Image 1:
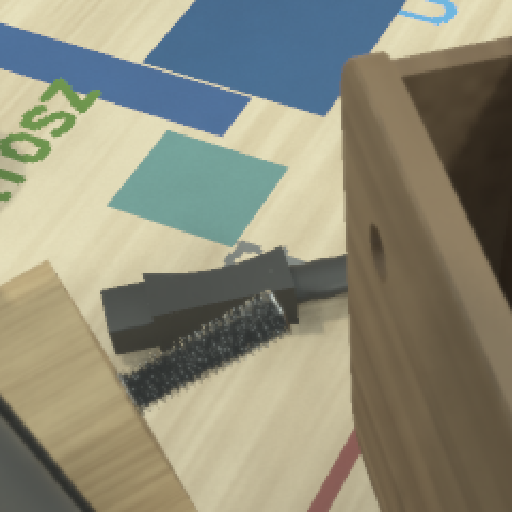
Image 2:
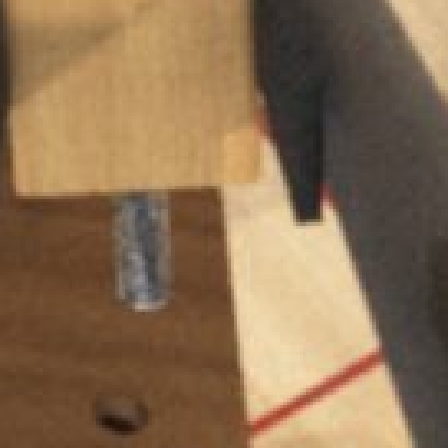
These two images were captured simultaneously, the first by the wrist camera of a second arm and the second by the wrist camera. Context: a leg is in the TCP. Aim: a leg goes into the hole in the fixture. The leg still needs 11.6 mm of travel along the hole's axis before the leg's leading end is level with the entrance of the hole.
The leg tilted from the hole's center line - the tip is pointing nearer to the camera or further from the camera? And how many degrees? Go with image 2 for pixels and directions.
7° nearer
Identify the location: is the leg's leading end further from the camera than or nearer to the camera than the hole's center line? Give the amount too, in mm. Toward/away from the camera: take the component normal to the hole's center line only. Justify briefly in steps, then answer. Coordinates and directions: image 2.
Image 2: tip at (145, 296), hole at (120, 412)
Image 1: tip at (279, 311), hole at (378, 253)
Let g be the gap along the axis, d the offset away from image 2's camera, and s the offset to the right in image 2
s ≈ -0.3 mm
In image 2 it looks 13.0 mm out along the axis: 0.72 g + 0.7 d = 13.0
In image 1 it looks 12.5 mm out along the axis: 0.98 g + 0.17 d + 0.11 s = 12.5
Solving: g = 11.6 mm, d = 6.6 mm
Answer: 6.6 mm further
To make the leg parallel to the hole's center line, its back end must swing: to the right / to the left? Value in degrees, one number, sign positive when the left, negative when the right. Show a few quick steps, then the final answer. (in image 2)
Tip at (145, 296)
30 mm back along its center line: (130, 50)
If it were straight, that would be at (198, 74)
The difference has a component of 72.2 px to the left
At about 9.53 px/mm, that's 72.2 / 9.53 = 7.6 mm
Its back end leans asin(7.6 / 30) = 15° that way, so its tip points to the right
Answer: -15
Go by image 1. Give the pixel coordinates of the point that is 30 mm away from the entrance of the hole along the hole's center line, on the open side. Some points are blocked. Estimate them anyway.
(111, 311)
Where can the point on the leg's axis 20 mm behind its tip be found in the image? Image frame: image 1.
(128, 396)
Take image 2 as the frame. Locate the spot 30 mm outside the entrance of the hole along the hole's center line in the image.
(171, 201)
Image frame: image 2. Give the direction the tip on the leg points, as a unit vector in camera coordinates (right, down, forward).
[0.07, 0.93, 0.35]
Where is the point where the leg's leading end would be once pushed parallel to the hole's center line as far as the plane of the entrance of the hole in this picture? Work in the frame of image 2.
(127, 371)
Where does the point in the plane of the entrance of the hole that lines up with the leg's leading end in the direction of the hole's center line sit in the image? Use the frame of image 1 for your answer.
(376, 290)
